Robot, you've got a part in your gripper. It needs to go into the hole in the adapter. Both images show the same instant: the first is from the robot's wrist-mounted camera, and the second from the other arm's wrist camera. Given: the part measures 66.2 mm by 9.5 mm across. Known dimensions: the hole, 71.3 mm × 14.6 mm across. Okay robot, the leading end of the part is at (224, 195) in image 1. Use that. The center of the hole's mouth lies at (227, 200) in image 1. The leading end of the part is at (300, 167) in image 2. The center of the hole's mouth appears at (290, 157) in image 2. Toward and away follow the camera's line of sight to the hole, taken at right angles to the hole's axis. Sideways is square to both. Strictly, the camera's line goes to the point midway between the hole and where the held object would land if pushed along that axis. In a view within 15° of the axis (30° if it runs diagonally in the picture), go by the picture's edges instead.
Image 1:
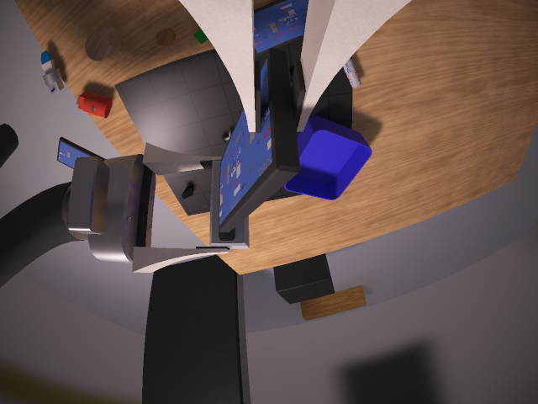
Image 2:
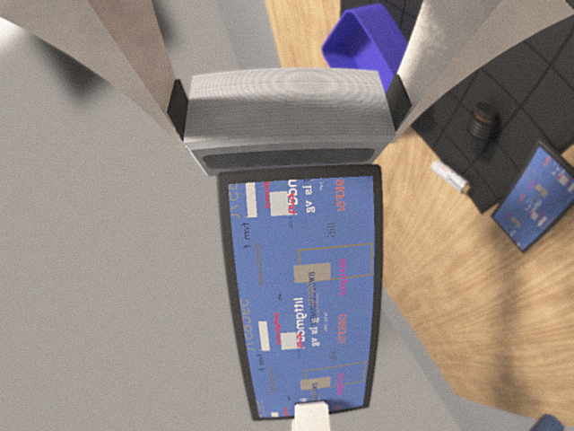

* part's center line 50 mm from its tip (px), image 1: (237, 172)
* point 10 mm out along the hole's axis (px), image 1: (225, 197)
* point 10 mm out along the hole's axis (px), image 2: (291, 180)
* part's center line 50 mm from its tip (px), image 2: (306, 286)
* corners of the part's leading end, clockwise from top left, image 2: (219, 172), (377, 163), (372, 164), (222, 172)
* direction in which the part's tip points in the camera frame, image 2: [-0.06, -0.99, -0.09]
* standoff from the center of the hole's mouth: 5.0 mm
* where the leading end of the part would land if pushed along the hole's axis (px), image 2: (299, 155)
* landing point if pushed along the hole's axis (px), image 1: (225, 196)

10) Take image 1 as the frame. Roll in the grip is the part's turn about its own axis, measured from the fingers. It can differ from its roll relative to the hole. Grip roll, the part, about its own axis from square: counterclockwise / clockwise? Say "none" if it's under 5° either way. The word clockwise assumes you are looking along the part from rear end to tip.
none

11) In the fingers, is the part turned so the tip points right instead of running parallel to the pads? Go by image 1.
no

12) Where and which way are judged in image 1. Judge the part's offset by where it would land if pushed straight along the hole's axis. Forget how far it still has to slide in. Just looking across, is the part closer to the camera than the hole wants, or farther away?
farther away

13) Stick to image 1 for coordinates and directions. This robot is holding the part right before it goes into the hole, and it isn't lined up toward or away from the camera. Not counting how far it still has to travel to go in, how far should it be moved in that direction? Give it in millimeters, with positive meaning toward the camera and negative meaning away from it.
+4.1 mm

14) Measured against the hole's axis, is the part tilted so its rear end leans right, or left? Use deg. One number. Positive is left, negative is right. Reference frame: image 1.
-17

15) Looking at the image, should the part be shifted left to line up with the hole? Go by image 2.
Yes

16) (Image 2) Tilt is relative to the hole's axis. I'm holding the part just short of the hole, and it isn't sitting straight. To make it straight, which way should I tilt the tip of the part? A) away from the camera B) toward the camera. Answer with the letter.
A

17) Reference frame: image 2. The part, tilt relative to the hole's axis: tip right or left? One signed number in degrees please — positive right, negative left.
+1
